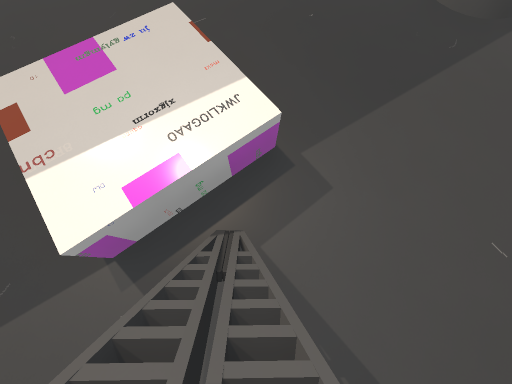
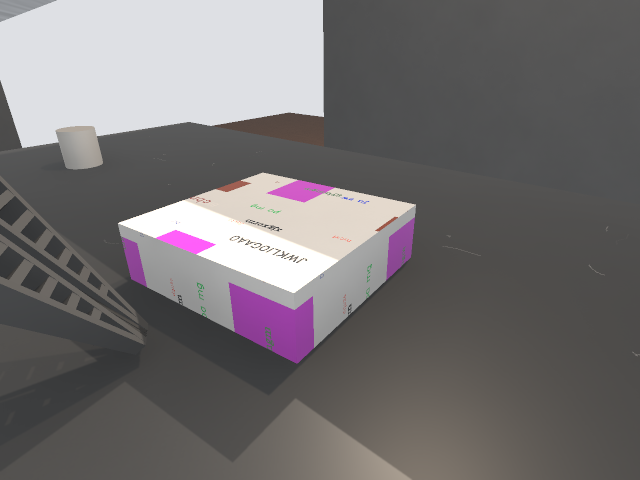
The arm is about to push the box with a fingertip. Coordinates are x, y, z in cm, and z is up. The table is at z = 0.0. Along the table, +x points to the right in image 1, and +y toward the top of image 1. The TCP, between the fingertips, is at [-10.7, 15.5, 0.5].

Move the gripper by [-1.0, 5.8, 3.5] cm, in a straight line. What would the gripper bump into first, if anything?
The box

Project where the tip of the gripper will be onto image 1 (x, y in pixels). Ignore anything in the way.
[200, 69]

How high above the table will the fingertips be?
4.0 cm

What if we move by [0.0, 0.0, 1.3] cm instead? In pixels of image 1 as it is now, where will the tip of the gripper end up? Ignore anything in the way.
[226, 230]

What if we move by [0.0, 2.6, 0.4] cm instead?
[231, 178]
